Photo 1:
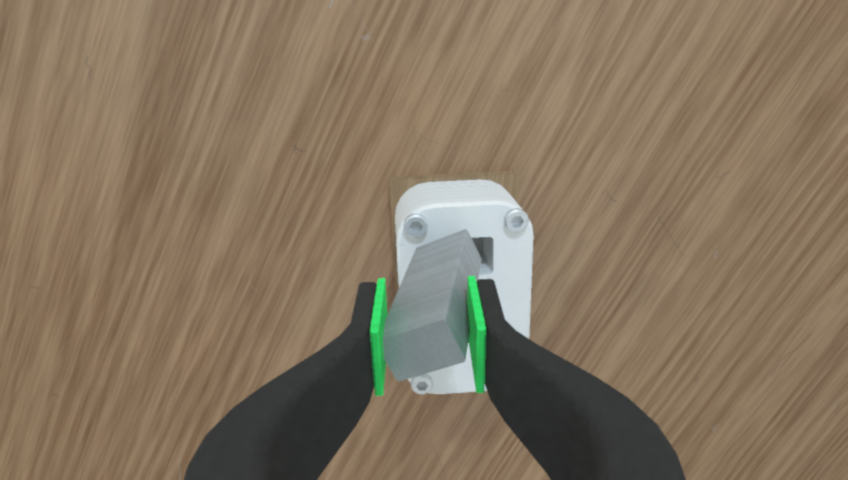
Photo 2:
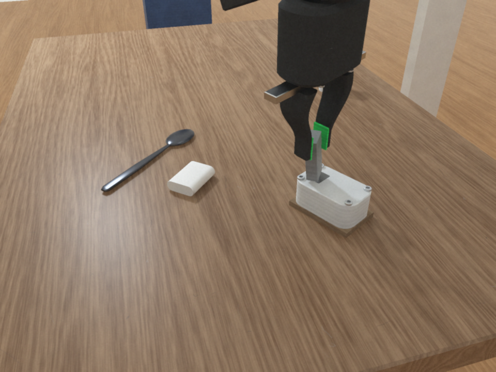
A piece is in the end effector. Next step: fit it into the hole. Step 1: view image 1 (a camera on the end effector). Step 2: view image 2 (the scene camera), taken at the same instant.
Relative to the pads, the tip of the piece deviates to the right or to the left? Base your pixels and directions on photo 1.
right

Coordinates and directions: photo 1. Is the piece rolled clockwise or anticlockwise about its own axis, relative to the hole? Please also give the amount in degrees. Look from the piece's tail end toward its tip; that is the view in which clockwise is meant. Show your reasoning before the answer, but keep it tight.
Across its tip, its midline runs from (422, 263) to (474, 244)
Matched to the hole, that would run from (420, 253) to (477, 255)
So it's rolled about 24° anticlockwise
Answer: anticlockwise, 24 degrees

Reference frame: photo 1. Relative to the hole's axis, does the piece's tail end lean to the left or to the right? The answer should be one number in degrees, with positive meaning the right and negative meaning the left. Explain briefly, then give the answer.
Tip at (448, 254)
30 mm back along its center line: (431, 311)
If it were straight, that would be at (463, 304)
The difference has a component of 32.5 px to the left
At about 4.44 px/mm, that's 32.5 / 4.44 = 7.3 mm
Its tail end leans asin(7.3 / 30) = 14° that way, so its tip points to the right
Answer: -14

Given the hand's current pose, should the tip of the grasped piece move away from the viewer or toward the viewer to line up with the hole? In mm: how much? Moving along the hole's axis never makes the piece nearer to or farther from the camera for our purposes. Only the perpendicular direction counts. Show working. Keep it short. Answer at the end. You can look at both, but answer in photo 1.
Photo 1: tip at (448, 254), hole at (463, 257)
Photo 2: tip at (314, 174), hole at (319, 177)
Let g be the gap along the axis, d the offset away from photo 1's camera, and s the offset to the right in photo 1
s ≈ -3.9 mm
In photo 1 it looks -2.2 mm out along the axis: 0.4 g + 0.92 d + 0.03 s = -2.2
In photo 2 it looks 1.9 mm out along the axis: 0.83 g - 0.18 d + 0.53 s = 1.9
Solving: g = 3.9 mm, d = -4.0 mm
Answer: away, 4.0 mm

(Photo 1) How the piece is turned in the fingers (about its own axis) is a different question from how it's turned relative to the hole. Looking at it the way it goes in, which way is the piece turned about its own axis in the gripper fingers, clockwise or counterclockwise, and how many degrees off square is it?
25° counterclockwise

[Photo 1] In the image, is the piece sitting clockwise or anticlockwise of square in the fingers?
anticlockwise
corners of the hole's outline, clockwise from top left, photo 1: (433, 239), (493, 236), (493, 274), (434, 277)
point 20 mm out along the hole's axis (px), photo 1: (475, 287)
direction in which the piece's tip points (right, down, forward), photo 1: [0.17, -0.41, 0.90]
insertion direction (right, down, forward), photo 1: [-0.07, -0.35, 0.94]
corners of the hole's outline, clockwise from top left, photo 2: (308, 178), (320, 171), (330, 176), (318, 183)
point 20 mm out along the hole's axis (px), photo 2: (321, 158)
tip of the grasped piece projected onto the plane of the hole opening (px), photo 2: (313, 178)
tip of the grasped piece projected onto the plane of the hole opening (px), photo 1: (446, 249)
